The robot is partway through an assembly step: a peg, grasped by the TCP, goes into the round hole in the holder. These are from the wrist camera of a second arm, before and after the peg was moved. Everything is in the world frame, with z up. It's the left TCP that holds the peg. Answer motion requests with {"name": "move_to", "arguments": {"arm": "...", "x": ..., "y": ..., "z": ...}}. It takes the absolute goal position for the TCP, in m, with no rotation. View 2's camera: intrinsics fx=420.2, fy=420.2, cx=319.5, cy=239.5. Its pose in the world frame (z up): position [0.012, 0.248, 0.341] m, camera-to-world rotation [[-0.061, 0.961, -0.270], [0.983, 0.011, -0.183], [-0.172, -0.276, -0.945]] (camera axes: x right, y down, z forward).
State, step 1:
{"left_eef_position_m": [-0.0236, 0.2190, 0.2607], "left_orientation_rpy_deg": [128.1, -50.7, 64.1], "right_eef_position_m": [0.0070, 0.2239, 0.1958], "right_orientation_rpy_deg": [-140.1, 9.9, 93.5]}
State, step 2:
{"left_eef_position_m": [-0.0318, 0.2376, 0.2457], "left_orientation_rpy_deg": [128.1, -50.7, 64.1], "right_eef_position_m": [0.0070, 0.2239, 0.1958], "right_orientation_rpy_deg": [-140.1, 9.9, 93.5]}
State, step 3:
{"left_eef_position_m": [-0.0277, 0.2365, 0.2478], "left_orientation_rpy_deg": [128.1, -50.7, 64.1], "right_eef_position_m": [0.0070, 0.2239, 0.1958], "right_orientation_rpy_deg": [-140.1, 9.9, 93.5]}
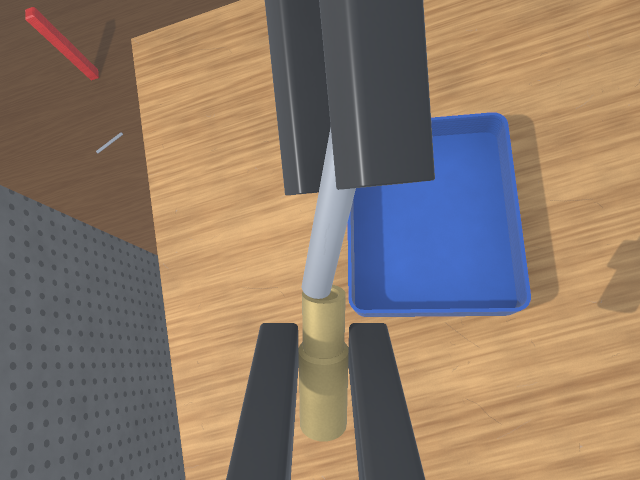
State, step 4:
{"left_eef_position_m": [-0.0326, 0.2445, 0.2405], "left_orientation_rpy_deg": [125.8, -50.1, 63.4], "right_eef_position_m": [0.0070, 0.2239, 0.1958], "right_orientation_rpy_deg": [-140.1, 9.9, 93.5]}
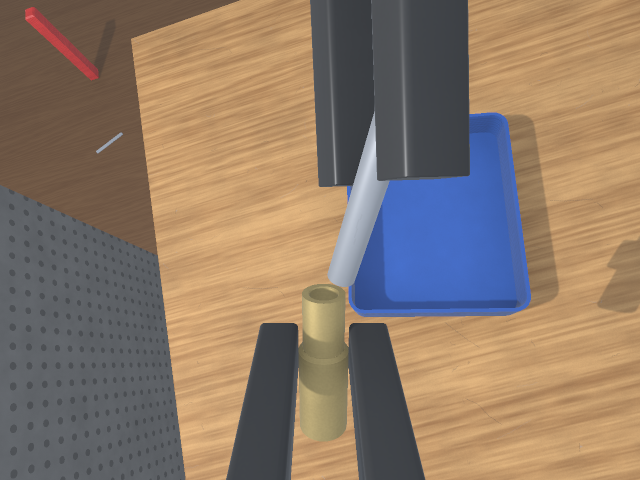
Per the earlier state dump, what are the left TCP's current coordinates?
[-0.0326, 0.2445, 0.2405]
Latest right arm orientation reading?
[-140.1, 9.9, 93.5]
